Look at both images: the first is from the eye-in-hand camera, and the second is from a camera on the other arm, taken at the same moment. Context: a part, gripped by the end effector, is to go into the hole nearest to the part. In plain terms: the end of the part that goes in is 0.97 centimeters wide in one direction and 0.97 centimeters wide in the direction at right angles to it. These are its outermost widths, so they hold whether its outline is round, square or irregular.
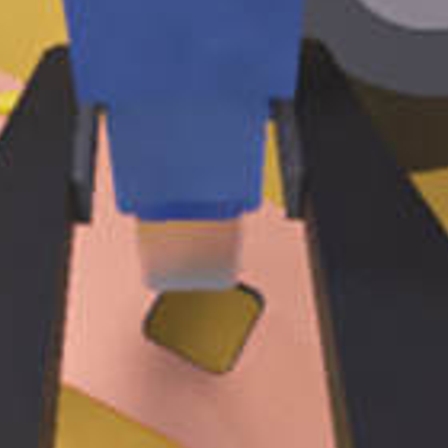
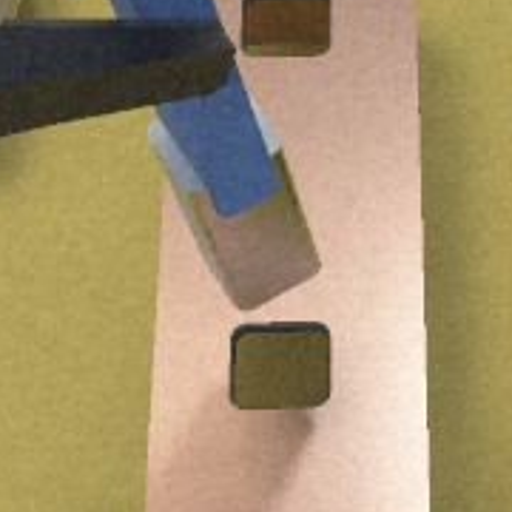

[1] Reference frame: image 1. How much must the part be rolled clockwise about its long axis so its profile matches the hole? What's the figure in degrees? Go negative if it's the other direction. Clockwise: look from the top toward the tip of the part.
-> +28.9
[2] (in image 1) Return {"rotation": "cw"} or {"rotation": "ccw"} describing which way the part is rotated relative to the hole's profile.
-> {"rotation": "ccw"}
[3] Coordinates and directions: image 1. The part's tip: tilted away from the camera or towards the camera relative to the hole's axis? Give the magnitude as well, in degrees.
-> 5.2 degrees away
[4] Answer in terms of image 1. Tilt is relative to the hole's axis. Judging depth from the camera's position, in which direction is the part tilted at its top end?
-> Toward the camera's position
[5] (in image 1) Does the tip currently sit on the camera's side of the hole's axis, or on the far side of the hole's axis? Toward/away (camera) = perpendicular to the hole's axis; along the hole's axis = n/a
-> far side
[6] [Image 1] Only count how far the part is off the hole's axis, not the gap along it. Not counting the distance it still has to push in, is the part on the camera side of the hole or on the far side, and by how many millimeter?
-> On the far side, 1 mm.
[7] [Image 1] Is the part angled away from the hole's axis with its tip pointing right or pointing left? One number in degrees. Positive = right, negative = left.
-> +3.2
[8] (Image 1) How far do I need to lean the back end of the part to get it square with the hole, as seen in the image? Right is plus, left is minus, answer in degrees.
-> 3.2°
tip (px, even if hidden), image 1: [189, 244]
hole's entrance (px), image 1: [203, 314]
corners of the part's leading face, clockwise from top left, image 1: [142, 201], [234, 199], [238, 287], [143, 290]
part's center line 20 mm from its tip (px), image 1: [187, 161]
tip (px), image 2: [262, 261]
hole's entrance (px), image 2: [280, 364]
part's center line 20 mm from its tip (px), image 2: [210, 128]
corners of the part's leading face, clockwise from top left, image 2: [201, 252], [281, 209], [323, 271], [242, 315]
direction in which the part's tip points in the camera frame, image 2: [0.09, 0.43, 0.90]
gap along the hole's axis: 15 mm
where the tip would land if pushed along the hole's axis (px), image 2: [280, 343]
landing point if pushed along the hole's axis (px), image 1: [181, 303]
